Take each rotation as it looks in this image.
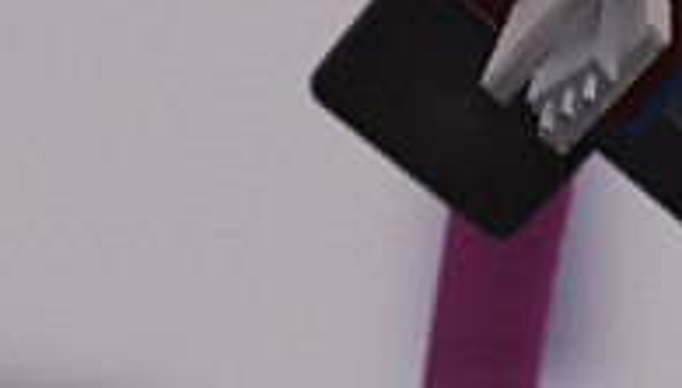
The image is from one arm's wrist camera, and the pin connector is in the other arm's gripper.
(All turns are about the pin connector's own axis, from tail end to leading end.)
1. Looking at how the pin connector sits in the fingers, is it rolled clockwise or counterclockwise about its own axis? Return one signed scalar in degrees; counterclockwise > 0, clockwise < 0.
-13
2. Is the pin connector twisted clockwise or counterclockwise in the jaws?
Clockwise
